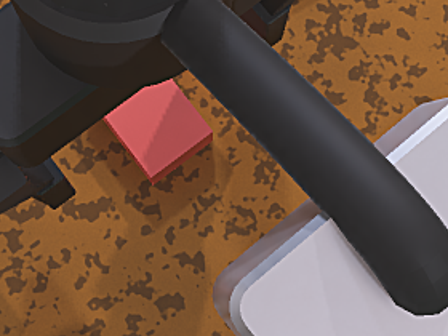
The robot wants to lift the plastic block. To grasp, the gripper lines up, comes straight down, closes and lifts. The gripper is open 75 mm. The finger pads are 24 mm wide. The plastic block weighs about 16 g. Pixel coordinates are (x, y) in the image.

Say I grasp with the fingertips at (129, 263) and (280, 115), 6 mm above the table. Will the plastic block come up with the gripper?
No.
